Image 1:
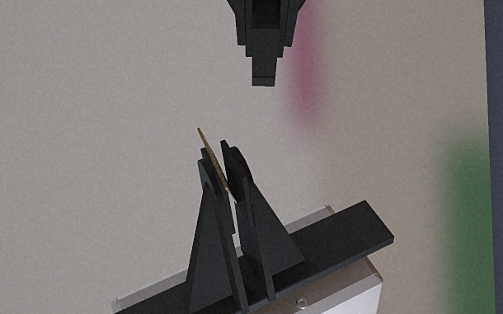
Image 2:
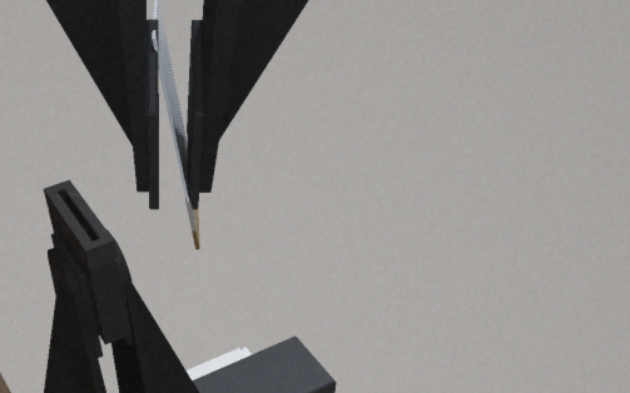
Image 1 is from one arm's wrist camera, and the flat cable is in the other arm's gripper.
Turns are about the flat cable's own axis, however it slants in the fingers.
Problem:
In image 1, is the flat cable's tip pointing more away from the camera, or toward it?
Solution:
Toward

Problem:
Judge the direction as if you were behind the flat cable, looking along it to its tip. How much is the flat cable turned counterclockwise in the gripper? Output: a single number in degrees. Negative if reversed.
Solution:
-1

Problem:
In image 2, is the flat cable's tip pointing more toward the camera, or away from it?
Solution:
Away
